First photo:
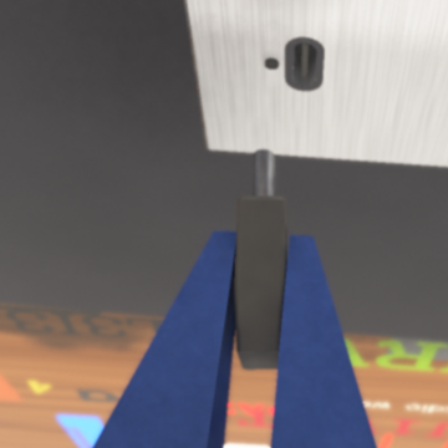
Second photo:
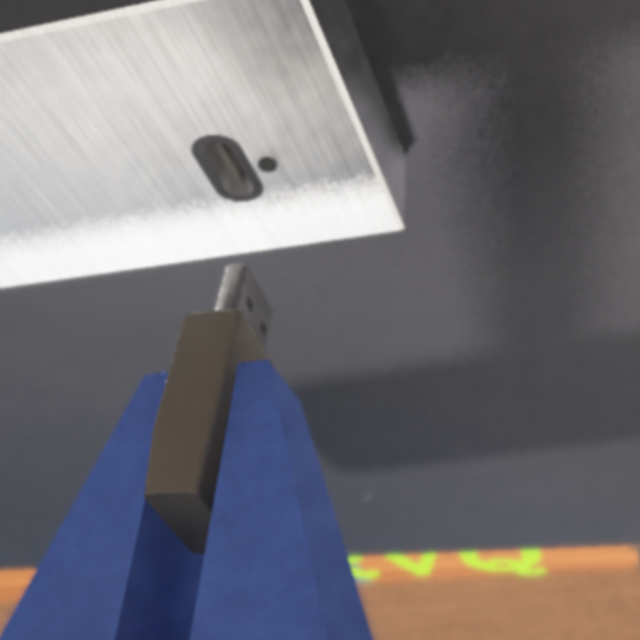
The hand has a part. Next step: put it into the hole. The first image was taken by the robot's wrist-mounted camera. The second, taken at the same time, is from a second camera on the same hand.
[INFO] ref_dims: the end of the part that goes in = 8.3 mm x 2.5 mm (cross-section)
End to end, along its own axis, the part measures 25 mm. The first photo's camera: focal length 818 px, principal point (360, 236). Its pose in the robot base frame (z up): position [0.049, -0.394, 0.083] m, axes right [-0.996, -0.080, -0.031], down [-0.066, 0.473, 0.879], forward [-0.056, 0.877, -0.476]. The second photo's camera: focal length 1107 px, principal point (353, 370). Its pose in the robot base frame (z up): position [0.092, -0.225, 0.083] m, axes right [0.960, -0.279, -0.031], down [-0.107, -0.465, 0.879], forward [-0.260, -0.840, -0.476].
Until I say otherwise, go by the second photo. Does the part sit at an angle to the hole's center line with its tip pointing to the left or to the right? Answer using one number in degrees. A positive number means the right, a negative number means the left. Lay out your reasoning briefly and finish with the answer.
Tip at (250, 290)
20 mm back along its center line: (207, 471)
If it were straight, that would be at (233, 484)
The difference has a component of 27.3 px to the left
At about 11.71 px/mm, that's 27.3 / 11.71 = 2.3 mm
Its back end leans asin(2.3 / 20) = 7° that way, so its tip points to the right
So: 7

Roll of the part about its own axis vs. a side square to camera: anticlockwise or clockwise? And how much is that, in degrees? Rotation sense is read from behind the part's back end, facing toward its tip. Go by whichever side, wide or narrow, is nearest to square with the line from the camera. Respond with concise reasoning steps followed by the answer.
Across its tip, its midline runs from (238, 291) to (262, 288)
Square to the camera, that would run from (237, 286) to (263, 293)
So it's rolled about 29° anticlockwise
So: anticlockwise, 29 degrees

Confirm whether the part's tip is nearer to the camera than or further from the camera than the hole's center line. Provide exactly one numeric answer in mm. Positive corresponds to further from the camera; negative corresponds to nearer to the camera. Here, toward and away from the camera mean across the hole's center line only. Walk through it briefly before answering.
The second photo: tip at (250, 290), hole at (228, 169)
The first photo: tip at (264, 162), hole at (304, 65)
Let g be the gap along the axis, d the offset away from the second photo's camera, and s the offset to the right in the second photo
s ≈ 3.4 mm
In the second photo it looks 11.0 mm out along the axis: 0.79 g + 0.62 d - 0.01 s = 11.0
In the first photo it looks 12.4 mm out along the axis: 0.77 g - 0.59 d - 0.25 s = 12.4
Solving: g = 15.6 mm, d = -2.1 mm
So: -2.1

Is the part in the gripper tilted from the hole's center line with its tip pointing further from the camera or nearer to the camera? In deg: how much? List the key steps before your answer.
If it were straight, the part would be seen about 58° from end-on
It's seen about 52° from end-on
Its back end leans 58 - 52 = 6° nearer to the camera, so its tip points further from the camera
So: further, 6 degrees

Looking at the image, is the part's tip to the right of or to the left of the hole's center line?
right

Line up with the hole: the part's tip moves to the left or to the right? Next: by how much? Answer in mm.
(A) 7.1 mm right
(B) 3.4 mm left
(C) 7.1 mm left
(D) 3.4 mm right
B

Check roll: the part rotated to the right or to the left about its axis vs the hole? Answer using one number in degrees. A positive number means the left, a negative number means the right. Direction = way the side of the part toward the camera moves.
1

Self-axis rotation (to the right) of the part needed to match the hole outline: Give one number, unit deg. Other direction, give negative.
1

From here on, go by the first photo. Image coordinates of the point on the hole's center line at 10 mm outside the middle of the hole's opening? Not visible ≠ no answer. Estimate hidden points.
(299, 125)

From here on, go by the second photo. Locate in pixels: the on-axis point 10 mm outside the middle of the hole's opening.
(219, 249)

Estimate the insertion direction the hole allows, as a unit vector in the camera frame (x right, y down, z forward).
[0.03, -0.88, 0.48]

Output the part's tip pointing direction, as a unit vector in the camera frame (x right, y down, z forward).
[0.13, -0.81, 0.57]

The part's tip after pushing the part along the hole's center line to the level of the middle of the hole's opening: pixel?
(262, 160)

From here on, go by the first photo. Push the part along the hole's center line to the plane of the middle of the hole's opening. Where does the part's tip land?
(274, 65)

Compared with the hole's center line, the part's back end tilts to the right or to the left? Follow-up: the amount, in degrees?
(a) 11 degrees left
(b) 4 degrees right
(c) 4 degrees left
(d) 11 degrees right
b

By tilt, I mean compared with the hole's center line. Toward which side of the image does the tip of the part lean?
Left
